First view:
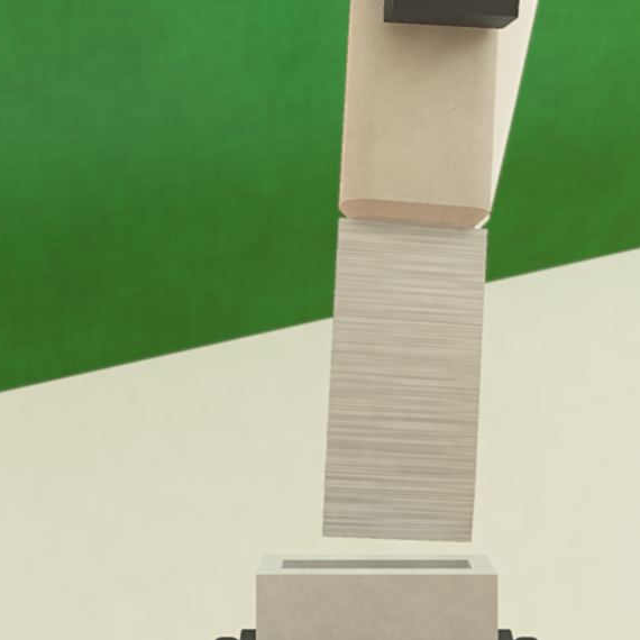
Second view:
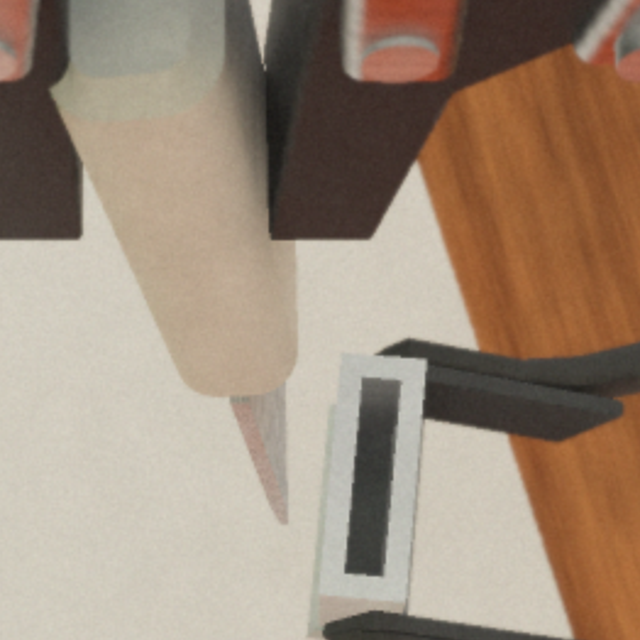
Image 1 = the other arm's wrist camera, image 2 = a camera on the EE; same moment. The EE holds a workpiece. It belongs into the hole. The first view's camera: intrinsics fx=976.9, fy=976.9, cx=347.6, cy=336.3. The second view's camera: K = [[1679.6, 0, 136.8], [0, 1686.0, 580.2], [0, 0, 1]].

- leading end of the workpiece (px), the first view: x=397, y=539
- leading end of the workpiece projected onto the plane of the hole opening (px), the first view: x=397, y=545

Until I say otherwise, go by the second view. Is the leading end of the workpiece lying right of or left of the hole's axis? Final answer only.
left

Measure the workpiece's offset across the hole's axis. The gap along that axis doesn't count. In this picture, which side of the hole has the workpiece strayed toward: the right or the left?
It has strayed toward the left.

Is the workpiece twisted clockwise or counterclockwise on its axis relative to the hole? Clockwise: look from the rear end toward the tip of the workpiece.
counterclockwise

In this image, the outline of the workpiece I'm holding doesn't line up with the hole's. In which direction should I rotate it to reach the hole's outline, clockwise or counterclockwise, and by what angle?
Clockwise, 7°.
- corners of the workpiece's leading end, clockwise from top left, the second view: x=277, y=357, x=285, y=357, x=288, y=524, x=281, y=524

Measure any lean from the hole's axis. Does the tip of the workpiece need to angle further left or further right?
Further left

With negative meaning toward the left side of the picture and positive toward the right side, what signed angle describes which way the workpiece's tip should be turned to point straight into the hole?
-4°

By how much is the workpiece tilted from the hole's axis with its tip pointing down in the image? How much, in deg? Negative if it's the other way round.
4
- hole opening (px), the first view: x=375, y=564
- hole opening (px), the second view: x=373, y=475
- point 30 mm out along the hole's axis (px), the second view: x=381, y=411
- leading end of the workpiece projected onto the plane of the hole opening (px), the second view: x=283, y=441
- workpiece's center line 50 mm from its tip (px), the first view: x=414, y=192
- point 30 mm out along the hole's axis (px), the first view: x=375, y=334
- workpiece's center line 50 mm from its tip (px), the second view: x=231, y=277
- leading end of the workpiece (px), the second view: x=283, y=440

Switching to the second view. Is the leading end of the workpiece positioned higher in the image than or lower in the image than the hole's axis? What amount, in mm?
higher, 4.6 mm

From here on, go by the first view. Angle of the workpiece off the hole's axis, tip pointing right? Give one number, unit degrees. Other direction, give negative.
-3

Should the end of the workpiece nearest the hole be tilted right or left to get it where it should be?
right

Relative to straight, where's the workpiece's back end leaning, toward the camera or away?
It's leaning away from the camera.
